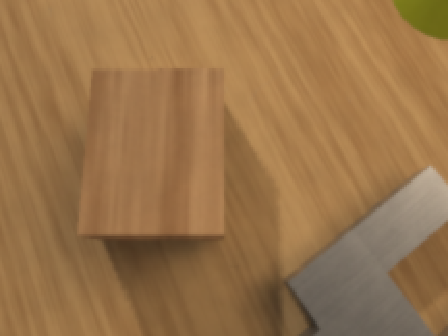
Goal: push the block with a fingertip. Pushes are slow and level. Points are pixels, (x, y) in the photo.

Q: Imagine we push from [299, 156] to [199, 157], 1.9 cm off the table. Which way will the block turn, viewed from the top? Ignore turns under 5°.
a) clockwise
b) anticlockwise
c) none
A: c

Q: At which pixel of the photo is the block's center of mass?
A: [160, 157]

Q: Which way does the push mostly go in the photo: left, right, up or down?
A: left
